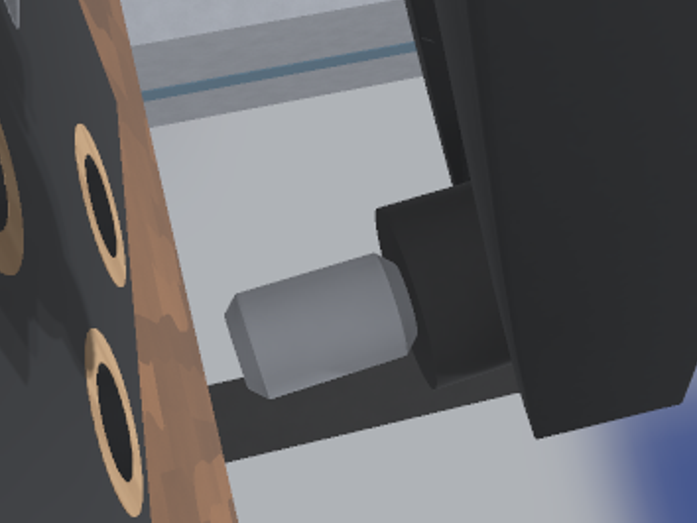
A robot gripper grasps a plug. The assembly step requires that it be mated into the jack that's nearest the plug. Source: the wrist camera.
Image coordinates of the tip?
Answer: (236, 351)
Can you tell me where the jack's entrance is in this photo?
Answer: (114, 422)
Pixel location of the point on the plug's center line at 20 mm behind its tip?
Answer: (474, 278)
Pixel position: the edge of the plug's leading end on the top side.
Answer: (224, 314)
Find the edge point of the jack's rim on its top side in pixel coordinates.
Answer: (101, 362)
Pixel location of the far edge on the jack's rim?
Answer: (126, 418)
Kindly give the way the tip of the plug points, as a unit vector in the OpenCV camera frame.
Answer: [-0.92, 0.30, -0.25]
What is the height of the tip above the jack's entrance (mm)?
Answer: 10 mm
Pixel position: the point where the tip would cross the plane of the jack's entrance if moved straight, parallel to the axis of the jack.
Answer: (106, 380)
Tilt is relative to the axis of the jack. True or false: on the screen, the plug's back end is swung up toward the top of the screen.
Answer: True
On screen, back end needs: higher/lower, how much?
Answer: Lower, 4.8°
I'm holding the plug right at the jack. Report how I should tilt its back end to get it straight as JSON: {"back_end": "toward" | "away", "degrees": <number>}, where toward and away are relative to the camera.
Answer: {"back_end": "toward", "degrees": 4.1}
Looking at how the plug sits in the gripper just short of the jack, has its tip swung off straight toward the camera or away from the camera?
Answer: Its tip has swung 4.1° toward the camera.
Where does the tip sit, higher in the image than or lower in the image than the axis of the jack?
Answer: Higher
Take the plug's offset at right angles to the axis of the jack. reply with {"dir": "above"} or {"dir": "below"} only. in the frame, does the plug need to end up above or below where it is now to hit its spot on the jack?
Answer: {"dir": "below"}
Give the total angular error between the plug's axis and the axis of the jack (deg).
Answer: 6.3°
